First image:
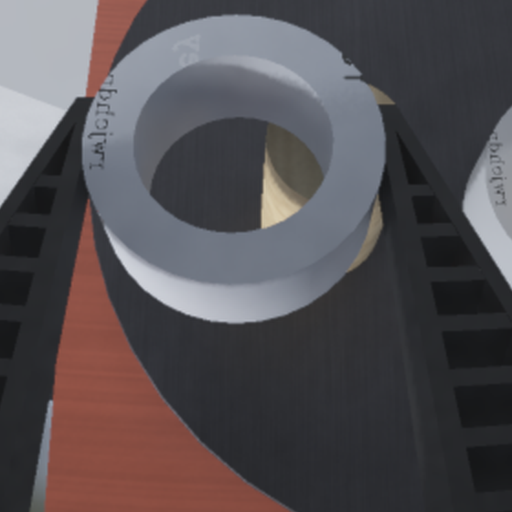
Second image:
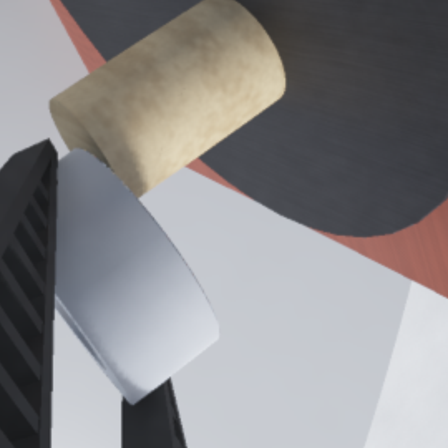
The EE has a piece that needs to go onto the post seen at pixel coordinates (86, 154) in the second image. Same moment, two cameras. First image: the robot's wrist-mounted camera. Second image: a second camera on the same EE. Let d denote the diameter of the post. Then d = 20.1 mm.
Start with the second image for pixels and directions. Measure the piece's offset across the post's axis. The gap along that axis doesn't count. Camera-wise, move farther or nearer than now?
Farther
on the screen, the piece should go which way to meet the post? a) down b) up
b
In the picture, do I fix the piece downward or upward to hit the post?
Fix it upward in the picture.
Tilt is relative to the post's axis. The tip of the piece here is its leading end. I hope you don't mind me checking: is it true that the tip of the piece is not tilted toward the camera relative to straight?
No
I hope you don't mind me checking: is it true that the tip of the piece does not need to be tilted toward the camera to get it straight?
Yes
